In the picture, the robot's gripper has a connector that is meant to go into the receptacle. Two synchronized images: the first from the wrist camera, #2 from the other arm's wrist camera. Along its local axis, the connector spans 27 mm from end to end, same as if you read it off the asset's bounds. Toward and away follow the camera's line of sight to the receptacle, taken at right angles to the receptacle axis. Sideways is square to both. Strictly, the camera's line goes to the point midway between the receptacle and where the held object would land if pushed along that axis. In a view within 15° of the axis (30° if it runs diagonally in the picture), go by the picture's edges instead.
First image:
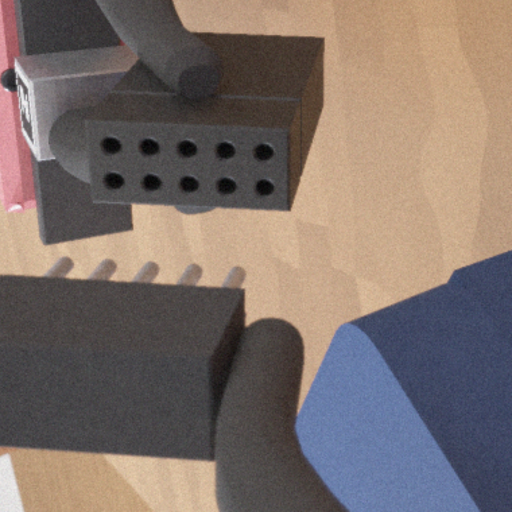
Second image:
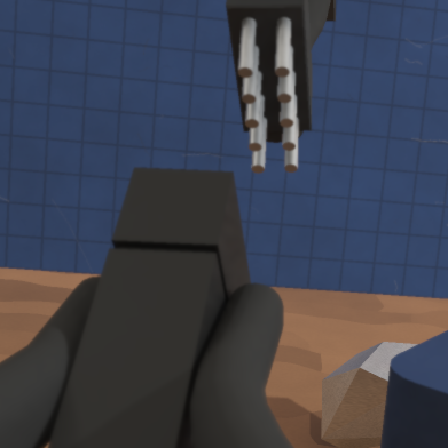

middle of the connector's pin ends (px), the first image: (152, 289)
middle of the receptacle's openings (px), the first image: (188, 167)
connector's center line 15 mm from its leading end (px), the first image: (112, 346)
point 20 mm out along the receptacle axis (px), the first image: (151, 232)
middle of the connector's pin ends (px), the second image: (269, 123)
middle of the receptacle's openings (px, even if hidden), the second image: (199, 237)
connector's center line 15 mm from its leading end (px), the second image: (272, 54)
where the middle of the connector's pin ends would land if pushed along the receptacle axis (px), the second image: (248, 240)
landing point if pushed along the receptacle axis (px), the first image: (192, 211)
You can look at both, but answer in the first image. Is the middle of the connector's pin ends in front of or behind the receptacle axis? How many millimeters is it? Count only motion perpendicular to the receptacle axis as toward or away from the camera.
5.5 mm behind
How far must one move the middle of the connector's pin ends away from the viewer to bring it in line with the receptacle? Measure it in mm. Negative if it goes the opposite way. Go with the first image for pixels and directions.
-5.5
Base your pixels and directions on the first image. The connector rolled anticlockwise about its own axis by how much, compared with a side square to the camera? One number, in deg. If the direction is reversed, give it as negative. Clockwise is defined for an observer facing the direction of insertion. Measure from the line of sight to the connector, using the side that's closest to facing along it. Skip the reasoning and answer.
+33.7
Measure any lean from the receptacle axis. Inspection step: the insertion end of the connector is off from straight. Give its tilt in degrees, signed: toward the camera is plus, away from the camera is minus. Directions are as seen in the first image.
-4.0°
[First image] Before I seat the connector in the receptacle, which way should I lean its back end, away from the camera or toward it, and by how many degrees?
Away from the camera, by 4.0 degrees.
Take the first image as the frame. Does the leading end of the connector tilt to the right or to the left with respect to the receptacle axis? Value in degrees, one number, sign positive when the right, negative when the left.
+3.9
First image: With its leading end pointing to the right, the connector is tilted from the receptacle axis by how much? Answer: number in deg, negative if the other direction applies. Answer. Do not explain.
+3.9
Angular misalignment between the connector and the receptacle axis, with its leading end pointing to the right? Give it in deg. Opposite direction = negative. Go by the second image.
+5.6
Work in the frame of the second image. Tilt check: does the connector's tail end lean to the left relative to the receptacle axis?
yes
